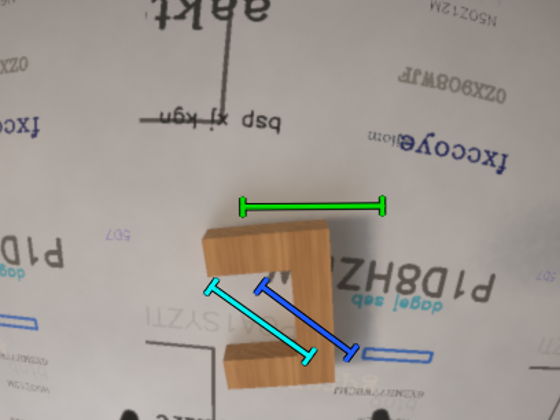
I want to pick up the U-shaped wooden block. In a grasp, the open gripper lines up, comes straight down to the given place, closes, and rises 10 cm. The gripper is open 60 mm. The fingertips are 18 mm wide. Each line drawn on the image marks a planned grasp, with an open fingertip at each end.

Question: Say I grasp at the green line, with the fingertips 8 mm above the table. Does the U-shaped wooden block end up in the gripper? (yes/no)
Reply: no
